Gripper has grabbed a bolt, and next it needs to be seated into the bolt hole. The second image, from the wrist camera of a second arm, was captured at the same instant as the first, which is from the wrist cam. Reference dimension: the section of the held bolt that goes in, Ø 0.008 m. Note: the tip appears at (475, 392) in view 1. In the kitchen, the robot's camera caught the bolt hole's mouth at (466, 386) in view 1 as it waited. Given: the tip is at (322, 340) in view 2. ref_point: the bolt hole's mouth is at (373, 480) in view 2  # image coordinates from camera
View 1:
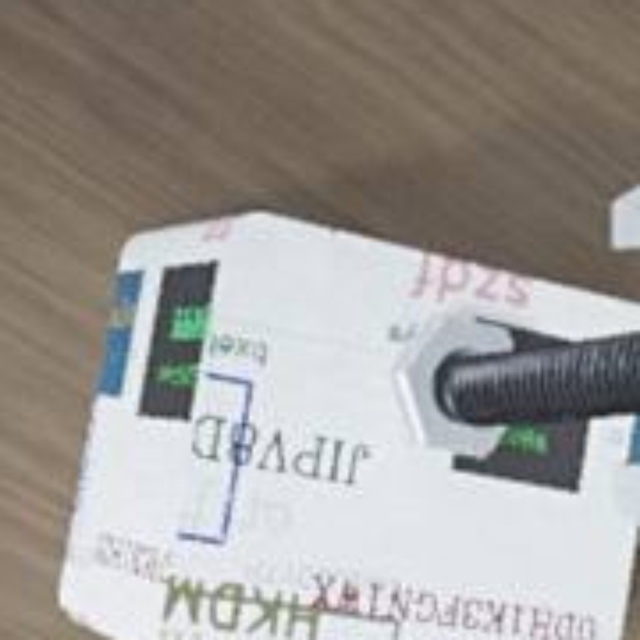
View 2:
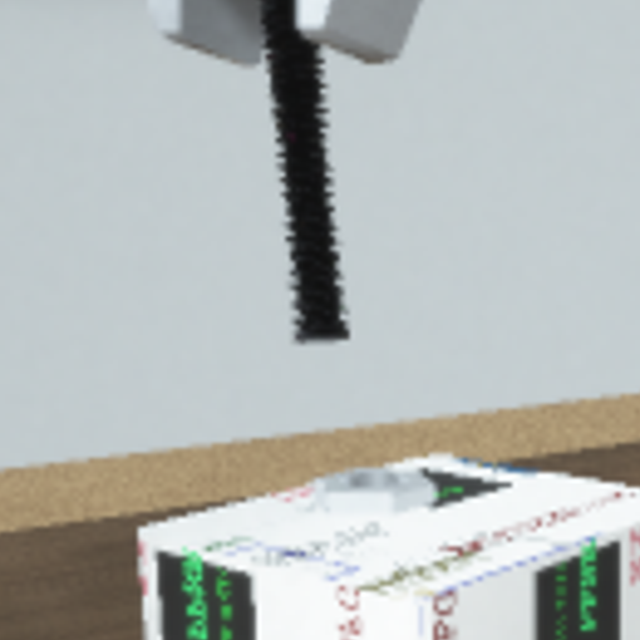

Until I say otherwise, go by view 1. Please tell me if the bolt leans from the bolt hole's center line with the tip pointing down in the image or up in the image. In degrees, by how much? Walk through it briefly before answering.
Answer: Tip at (475, 392)
20 mm back along its center line: (580, 380)
If it were straight, that would be at (579, 396)
The difference has a component of 16.2 px up in the image
At about 10.34 px/mm, that's 16.2 / 10.34 = 1.6 mm
Its rear end leans asin(1.6 / 20) = 5° that way, so its tip points down in the image
So: 5° down

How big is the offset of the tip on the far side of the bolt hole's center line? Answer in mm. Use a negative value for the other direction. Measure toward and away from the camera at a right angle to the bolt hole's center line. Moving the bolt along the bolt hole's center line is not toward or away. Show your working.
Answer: View 1: tip at (475, 392), bolt hole at (466, 386)
View 2: tip at (322, 340), bolt hole at (373, 480)
Let g be the gap along the axis, d the offset away from view 1's camera, and s the offset downward in view 1
s ≈ 0.6 mm
In view 1 it looks 1.0 mm out along the axis: 0.5 g + 0.87 d = 1.0
In view 2 it looks 19.2 mm out along the axis: 0.97 g + 0.18 d - 0.13 s = 19.2
Solving: g = 22.0 mm, d = -11.5 mm
So: -11.5

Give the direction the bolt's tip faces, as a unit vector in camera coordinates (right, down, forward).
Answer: [-0.44, 0.08, 0.90]

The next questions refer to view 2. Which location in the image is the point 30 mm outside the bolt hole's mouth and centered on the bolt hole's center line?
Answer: (367, 273)

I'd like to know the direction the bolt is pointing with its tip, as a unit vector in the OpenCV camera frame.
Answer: [0.06, 0.98, 0.20]

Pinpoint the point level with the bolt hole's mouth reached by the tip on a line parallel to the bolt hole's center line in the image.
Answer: (328, 497)

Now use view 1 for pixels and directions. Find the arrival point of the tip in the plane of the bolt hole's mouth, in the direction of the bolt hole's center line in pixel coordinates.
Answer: (380, 388)

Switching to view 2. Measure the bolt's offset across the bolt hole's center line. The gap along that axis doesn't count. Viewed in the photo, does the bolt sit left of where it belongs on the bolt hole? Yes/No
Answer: Yes

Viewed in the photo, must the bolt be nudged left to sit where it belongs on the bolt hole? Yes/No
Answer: No
